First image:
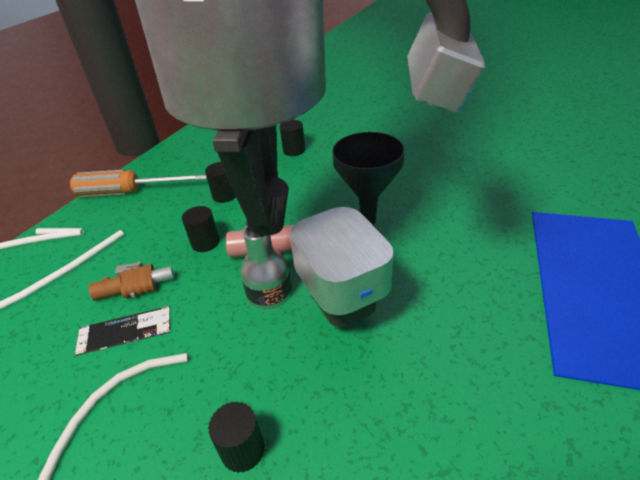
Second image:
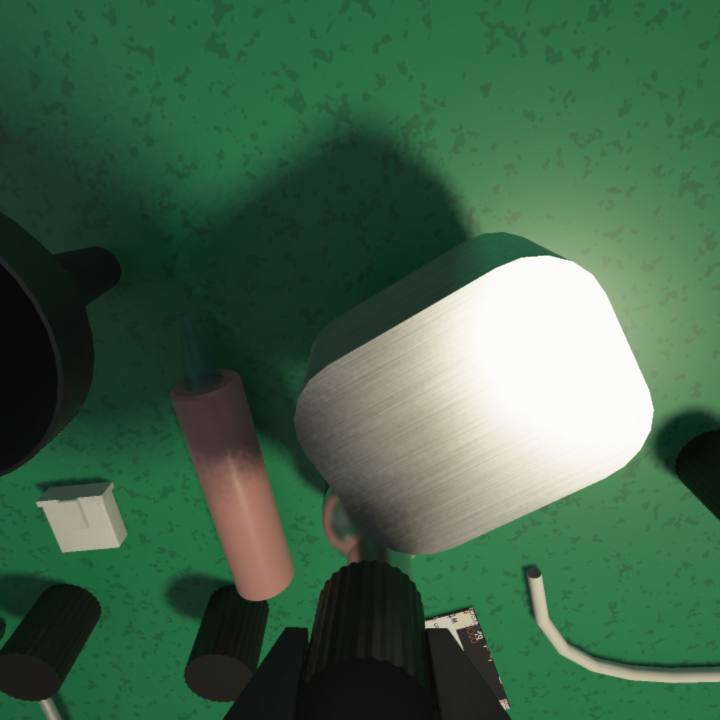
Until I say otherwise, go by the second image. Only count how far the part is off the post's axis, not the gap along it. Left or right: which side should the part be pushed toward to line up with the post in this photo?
right
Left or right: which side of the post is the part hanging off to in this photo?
left
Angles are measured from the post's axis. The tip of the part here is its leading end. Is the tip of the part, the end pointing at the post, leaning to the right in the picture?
Yes
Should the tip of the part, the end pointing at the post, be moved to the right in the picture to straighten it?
No
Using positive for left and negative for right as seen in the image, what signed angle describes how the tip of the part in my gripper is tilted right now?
-2°
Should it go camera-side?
No.
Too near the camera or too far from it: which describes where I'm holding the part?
Too near the camera.
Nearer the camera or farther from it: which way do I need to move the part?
Farther from it.
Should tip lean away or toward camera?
toward
